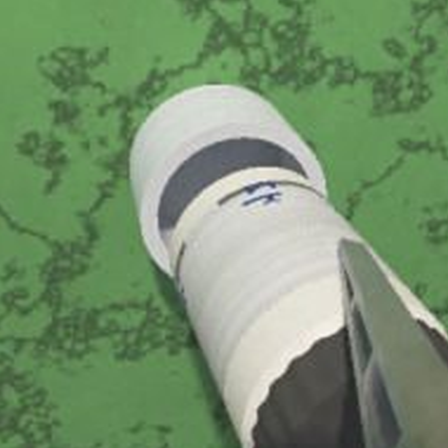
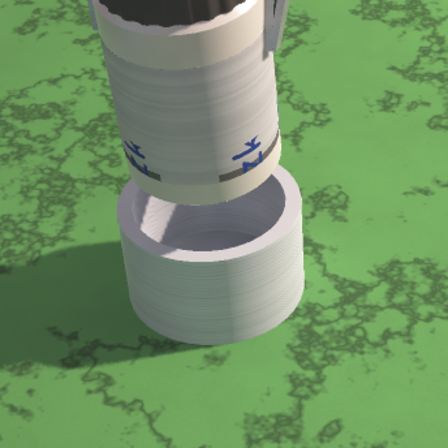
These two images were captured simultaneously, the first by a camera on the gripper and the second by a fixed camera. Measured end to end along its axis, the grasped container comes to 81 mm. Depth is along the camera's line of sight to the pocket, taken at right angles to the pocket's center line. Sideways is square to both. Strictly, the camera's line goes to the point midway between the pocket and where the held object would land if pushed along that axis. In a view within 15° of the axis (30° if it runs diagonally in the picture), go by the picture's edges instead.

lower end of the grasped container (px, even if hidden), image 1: [249, 240]
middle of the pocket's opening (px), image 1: [236, 210]
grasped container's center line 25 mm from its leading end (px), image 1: [280, 287]
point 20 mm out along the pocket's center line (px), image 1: [252, 241]
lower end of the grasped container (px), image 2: [204, 157]
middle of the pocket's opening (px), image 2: [209, 202]
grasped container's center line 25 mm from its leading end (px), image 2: [195, 97]
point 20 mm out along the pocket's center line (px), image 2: [204, 154]
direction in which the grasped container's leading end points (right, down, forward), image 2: [0.05, 0.67, 0.74]
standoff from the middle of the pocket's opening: 19 mm
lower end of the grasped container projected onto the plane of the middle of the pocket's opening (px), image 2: [208, 201]
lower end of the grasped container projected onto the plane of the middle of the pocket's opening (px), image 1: [235, 210]

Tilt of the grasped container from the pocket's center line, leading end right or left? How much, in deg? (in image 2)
right, 2 deg

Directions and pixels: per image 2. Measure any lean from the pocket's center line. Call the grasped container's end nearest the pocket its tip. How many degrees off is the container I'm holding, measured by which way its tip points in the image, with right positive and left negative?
2°

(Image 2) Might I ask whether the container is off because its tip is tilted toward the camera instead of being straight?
No

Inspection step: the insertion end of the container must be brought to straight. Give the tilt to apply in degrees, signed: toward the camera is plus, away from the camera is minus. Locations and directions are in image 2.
5°
